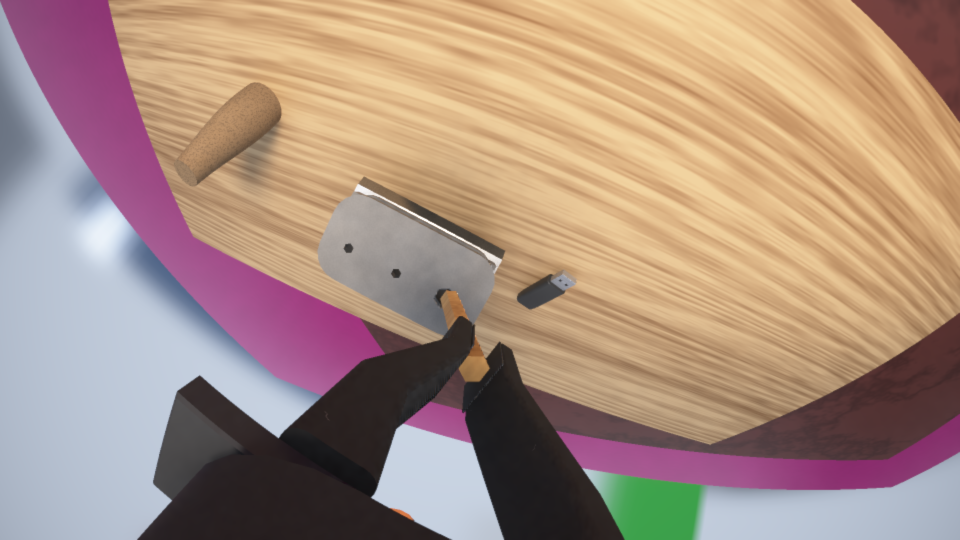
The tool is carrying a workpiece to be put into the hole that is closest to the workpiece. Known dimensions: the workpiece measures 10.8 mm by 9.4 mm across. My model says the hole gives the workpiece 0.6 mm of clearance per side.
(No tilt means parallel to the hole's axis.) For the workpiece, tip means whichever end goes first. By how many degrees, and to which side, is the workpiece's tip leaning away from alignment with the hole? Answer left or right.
6 degrees, left
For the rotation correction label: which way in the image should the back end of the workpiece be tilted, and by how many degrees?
Left, 6°
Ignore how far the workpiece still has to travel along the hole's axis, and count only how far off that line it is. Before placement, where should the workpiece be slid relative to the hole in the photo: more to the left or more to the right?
It should be slid more to the left.
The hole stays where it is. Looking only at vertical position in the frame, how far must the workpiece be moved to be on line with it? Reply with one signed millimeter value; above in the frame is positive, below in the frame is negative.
-2 mm
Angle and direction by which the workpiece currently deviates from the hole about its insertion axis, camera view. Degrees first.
7° clockwise
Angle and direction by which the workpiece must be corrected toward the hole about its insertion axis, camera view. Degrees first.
7° counterclockwise
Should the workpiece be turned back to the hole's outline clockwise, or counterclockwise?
counterclockwise
